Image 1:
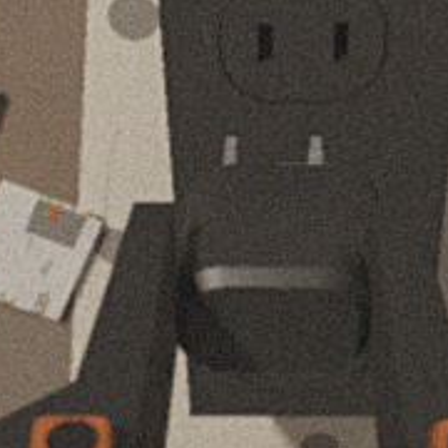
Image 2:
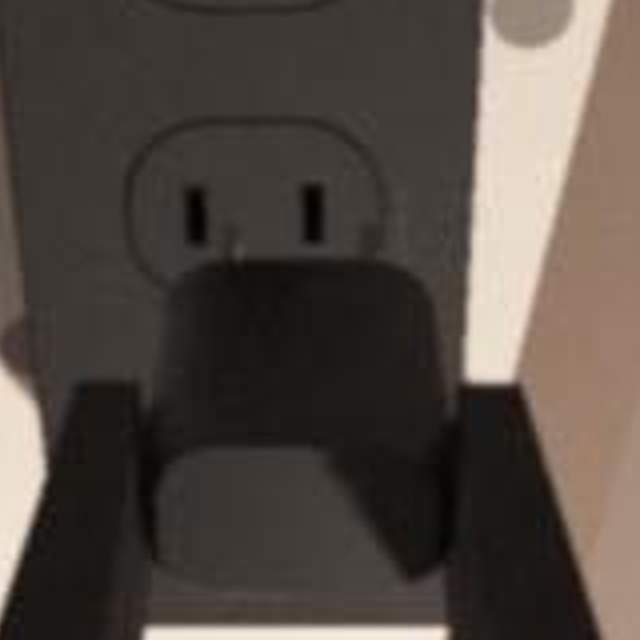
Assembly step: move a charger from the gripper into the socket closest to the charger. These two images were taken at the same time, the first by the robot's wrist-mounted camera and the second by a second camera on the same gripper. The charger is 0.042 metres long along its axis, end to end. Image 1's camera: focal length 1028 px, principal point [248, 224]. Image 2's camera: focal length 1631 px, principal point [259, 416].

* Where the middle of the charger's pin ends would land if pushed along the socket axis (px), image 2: [299, 148]
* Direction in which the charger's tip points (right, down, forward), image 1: [0.02, -0.56, 0.83]
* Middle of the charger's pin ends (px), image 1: [273, 153]
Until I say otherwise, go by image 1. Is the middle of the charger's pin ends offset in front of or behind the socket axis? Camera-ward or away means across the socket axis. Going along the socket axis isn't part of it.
Behind
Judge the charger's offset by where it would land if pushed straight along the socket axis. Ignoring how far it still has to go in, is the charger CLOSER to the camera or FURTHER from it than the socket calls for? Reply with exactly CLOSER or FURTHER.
FURTHER
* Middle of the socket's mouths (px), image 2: [254, 215]
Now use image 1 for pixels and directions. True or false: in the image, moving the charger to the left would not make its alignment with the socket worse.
False
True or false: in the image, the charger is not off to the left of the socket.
False
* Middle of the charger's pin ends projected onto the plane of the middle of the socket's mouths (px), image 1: [273, 86]
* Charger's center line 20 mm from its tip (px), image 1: [272, 228]
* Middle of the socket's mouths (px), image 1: [303, 43]
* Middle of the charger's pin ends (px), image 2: [298, 250]
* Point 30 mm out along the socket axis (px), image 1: [307, 131]
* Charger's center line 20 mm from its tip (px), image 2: [298, 364]
